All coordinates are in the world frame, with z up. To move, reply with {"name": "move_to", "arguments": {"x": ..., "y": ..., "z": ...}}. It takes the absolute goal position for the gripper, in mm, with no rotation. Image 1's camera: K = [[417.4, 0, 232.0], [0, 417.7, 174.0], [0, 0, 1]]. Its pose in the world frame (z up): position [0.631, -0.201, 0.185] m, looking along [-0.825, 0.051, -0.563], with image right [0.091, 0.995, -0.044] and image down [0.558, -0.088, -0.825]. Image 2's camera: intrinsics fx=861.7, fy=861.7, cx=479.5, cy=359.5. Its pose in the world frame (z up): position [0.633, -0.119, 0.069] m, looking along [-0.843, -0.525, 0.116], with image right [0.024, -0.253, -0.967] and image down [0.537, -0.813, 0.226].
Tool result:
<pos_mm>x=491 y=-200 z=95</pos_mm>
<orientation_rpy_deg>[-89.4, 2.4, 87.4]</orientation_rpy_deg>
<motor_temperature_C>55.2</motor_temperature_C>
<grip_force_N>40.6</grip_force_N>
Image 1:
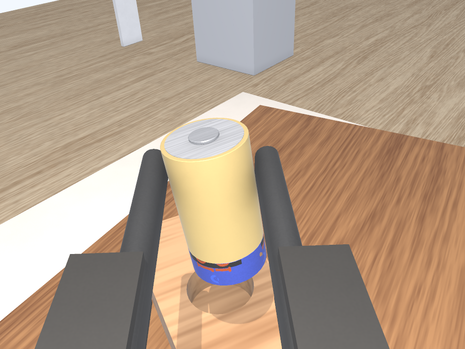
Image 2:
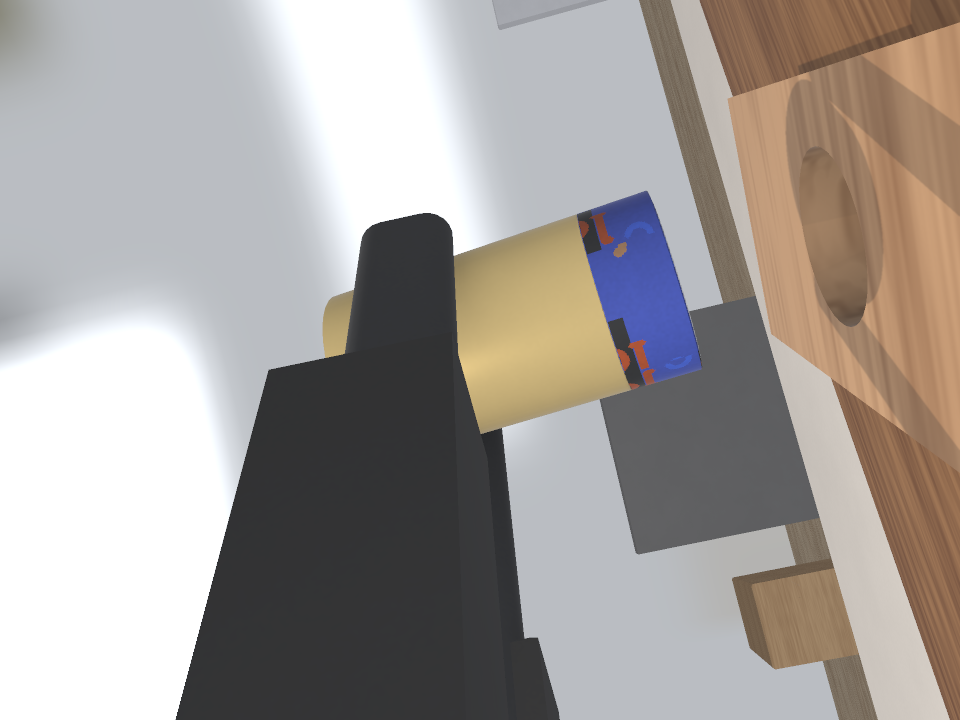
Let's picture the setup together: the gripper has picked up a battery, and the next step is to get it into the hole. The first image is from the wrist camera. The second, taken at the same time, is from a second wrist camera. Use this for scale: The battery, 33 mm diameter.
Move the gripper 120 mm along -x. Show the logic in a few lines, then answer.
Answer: Now at x=491 y=-200 z=95
Move by x=-120 y=0 z=0
x: 491 - 120 = 371
y: -200 + 0 = -200
z: 95 + 0 = 95
Answer: {"name": "move_to", "arguments": {"x": 371, "y": -200, "z": 95}}

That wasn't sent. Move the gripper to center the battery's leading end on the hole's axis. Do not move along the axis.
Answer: {"name": "move_to", "arguments": {"x": 480, "y": -205, "z": 95}}
